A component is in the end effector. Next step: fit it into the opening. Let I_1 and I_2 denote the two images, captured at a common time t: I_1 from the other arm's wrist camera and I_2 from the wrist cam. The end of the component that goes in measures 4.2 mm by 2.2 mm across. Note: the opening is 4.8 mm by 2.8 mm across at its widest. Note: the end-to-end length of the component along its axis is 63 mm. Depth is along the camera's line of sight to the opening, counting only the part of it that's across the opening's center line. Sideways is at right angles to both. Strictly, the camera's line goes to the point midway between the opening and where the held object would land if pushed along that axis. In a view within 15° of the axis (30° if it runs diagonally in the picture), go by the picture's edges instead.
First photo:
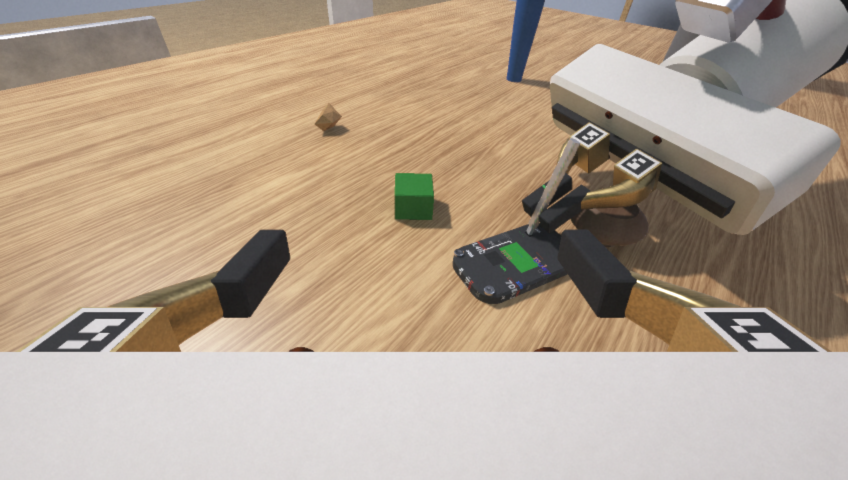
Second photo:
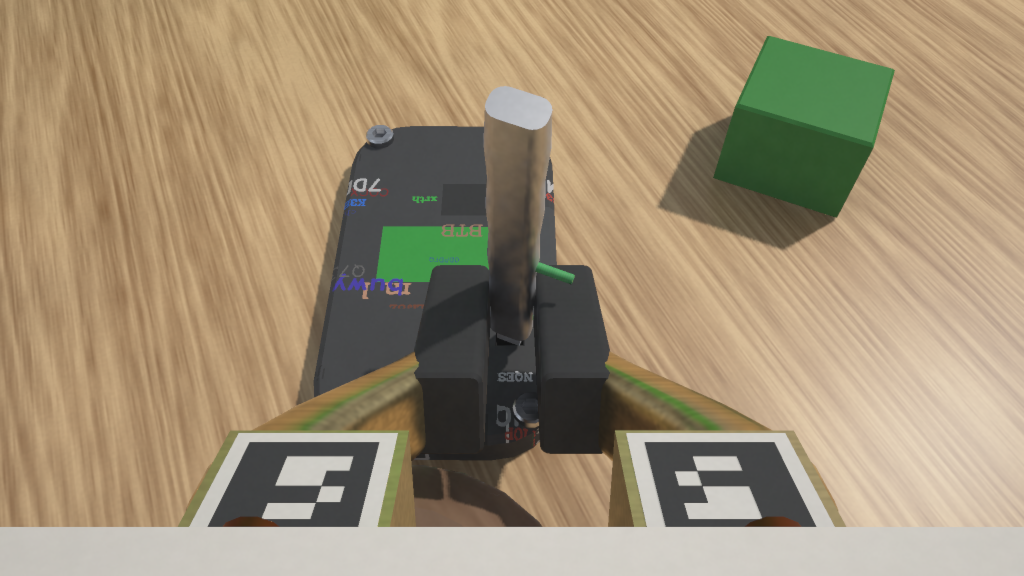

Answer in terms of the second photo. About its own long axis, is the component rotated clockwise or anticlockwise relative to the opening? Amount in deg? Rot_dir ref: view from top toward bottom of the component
clockwise, 21°

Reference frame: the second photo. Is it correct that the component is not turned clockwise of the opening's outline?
No

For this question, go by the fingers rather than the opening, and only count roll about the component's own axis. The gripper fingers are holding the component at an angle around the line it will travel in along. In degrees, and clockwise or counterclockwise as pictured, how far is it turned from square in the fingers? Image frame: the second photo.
22 degrees, clockwise

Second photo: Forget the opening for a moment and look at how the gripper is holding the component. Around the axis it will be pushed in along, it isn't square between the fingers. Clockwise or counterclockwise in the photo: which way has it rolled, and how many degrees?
clockwise, 22 degrees

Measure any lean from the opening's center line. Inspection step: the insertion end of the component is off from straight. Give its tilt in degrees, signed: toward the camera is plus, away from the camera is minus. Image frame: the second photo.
-12°

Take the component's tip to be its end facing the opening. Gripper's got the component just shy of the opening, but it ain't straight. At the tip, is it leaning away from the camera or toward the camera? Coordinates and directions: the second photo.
Away

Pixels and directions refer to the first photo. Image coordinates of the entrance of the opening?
(528, 233)

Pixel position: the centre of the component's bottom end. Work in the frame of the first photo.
(528, 233)

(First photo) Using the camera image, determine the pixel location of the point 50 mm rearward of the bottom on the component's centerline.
(563, 163)

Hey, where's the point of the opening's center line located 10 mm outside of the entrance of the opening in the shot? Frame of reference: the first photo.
(532, 222)

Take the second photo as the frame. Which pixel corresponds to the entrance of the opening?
(509, 338)

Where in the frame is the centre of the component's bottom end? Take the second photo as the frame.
(510, 337)

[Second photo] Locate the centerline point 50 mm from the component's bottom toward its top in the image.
(516, 180)

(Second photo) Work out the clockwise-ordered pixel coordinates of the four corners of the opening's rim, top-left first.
(496, 331), (523, 331), (523, 345), (495, 345)

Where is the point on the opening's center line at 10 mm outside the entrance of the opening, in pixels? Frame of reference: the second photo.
(510, 305)

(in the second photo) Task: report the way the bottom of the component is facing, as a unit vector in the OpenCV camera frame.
[-0.01, 0.42, 0.91]

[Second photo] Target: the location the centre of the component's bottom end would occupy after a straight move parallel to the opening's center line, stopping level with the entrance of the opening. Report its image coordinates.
(510, 338)

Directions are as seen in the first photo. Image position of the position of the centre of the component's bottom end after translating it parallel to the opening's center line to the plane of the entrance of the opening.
(528, 233)
